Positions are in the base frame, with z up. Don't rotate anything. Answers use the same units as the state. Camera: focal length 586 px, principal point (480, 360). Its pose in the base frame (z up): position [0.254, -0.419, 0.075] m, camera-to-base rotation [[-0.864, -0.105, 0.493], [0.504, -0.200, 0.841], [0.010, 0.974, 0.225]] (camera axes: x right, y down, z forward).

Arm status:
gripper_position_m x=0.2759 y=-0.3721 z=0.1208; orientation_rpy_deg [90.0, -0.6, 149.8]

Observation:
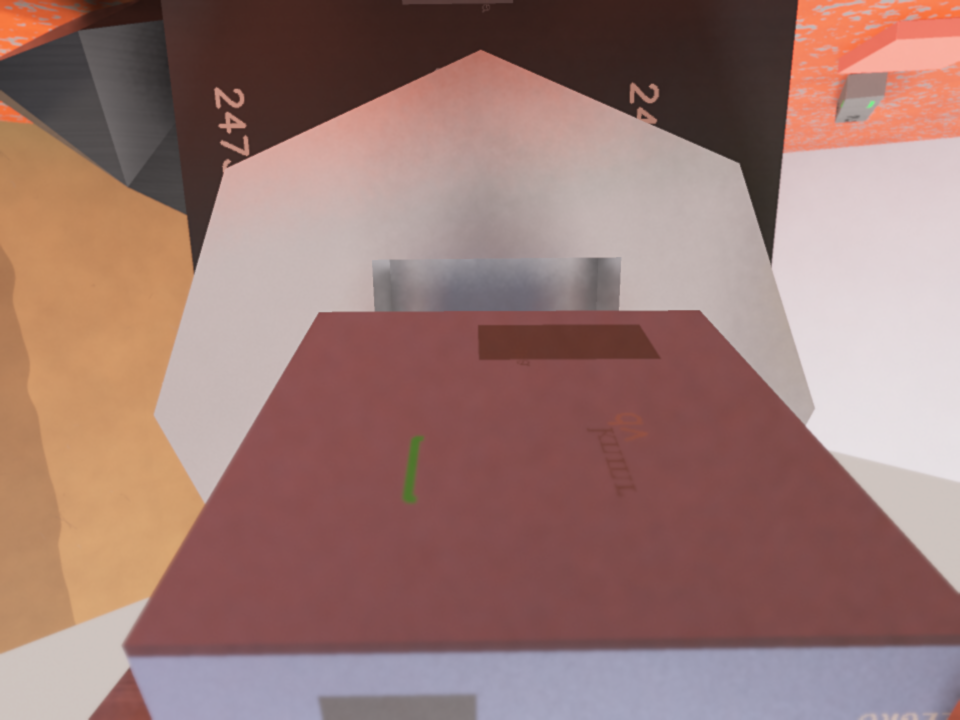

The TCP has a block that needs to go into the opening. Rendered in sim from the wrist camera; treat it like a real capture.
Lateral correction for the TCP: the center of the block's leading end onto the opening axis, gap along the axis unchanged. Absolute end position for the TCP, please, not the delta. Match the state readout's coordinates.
x=0.2761 y=-0.3722 z=0.1190
